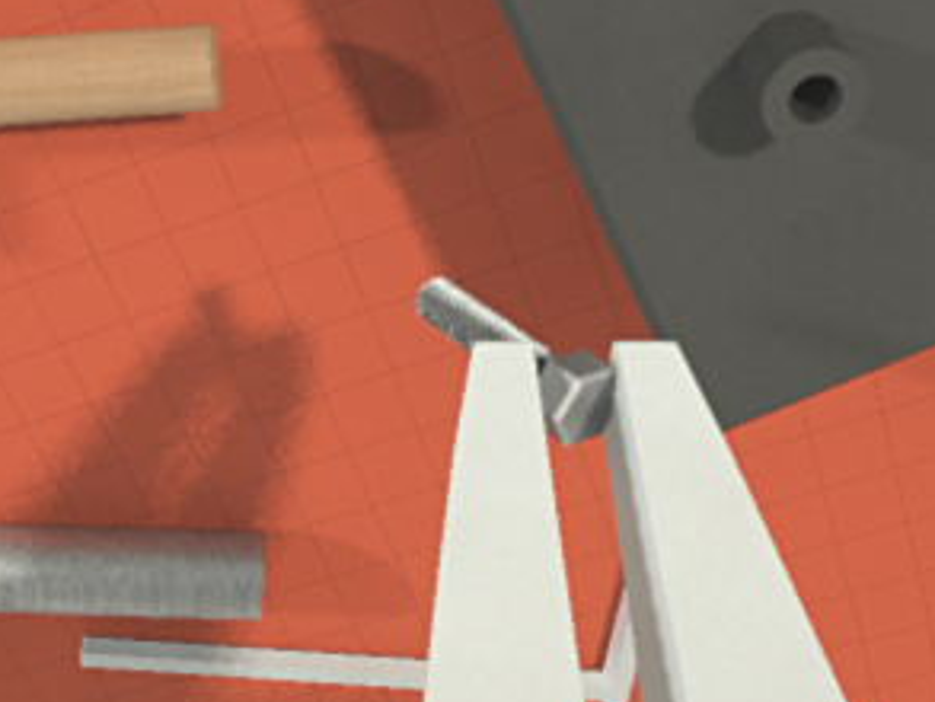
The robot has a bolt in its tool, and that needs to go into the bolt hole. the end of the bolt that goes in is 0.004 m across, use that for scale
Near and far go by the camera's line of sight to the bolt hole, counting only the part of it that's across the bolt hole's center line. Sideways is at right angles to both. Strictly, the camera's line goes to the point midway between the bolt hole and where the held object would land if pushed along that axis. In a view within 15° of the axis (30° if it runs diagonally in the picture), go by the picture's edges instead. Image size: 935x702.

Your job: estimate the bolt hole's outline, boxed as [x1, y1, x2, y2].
[788, 74, 842, 124]
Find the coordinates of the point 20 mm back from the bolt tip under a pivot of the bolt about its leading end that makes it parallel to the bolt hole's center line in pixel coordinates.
[451, 424]
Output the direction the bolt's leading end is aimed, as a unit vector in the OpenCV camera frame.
[-0.54, -0.48, 0.69]
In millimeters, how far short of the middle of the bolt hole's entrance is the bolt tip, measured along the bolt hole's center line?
7.8 mm
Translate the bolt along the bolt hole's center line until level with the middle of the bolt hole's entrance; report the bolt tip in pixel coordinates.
[426, 255]
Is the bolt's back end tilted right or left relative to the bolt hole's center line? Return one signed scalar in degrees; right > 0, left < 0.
29
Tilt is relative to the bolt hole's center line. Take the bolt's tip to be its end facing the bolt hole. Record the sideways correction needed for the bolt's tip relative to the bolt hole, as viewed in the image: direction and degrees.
Right, 29°
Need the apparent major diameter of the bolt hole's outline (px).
56 px
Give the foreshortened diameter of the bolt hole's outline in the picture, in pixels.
47 px
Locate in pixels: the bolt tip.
[432, 297]
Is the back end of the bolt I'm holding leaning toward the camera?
No.
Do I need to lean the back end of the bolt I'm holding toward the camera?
Yes.
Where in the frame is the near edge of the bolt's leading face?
[427, 280]
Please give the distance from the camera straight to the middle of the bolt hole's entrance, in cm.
15.2 cm
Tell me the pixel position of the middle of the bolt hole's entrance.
[815, 99]
